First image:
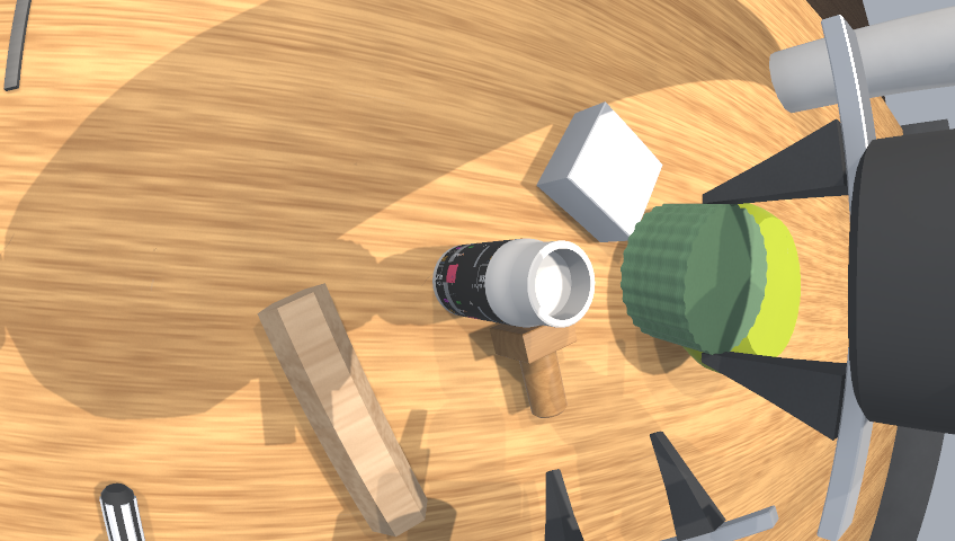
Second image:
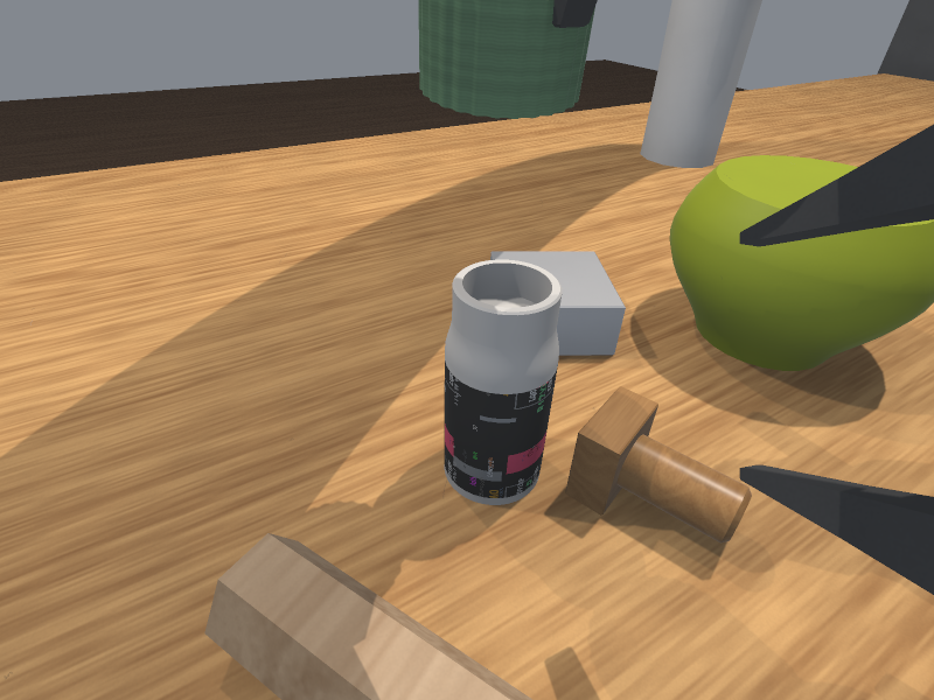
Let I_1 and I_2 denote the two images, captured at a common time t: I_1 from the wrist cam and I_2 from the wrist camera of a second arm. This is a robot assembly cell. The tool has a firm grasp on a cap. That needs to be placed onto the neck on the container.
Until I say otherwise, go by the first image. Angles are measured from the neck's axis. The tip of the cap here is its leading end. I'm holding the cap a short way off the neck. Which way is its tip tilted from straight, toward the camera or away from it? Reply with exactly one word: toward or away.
away

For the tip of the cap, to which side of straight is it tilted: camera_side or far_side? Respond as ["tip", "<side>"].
["tip", "far_side"]

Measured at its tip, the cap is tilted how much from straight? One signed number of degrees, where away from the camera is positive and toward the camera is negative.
+3°

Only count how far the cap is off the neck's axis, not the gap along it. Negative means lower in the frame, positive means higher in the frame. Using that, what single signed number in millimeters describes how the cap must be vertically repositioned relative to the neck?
-5 mm

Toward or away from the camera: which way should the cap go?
Away from the camera

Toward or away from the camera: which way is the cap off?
Toward the camera

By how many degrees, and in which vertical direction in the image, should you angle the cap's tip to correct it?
6° down

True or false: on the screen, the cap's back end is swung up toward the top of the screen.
False
